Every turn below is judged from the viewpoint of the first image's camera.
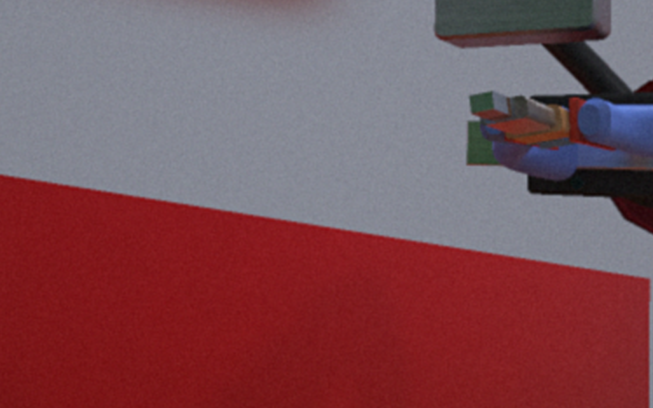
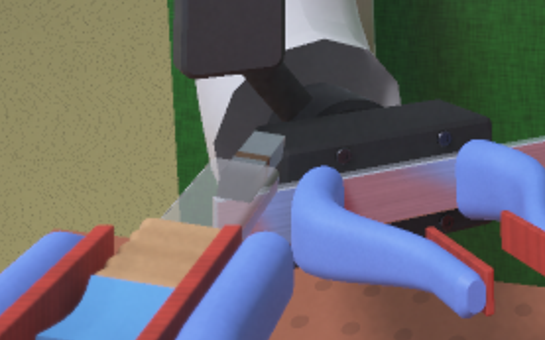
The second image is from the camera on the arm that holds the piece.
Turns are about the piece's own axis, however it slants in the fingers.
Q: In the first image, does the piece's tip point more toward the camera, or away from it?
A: toward
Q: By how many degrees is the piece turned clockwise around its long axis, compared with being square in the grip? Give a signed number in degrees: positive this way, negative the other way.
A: -10
